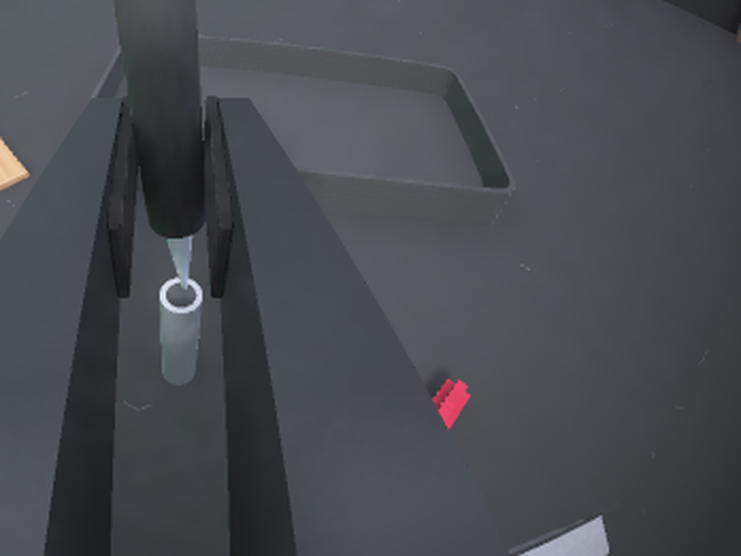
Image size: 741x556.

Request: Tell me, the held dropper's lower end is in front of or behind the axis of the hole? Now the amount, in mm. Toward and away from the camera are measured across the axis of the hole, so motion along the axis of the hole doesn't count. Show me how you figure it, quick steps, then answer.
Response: Tip at (184, 286), hole at (181, 294)
Gap along the axis ≈ 0.2 mm
Pushed straight in, it lands at (184, 287)
Its miss has a component of 7.7 px away from the viewer
Scale that way ≈ 3.43 px/mm
Offset = 7.7 / 3.43 = 2.2 mm
=> 2.2 mm behind

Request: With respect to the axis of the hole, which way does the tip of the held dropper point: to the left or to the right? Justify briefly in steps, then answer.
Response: Tip at (184, 286)
50 mm back along its center line: (166, 117)
If it were straight, that would be at (190, 115)
The difference has a component of 23.9 px to the left
At about 5.93 px/mm, that's 23.9 / 5.93 = 4.0 mm
Its upper end leans asin(4.0 / 50) = 5° that way, so its tip points to the right
=> Right

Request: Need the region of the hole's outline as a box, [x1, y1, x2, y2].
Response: [165, 282, 196, 307]

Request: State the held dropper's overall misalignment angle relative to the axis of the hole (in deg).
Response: 5
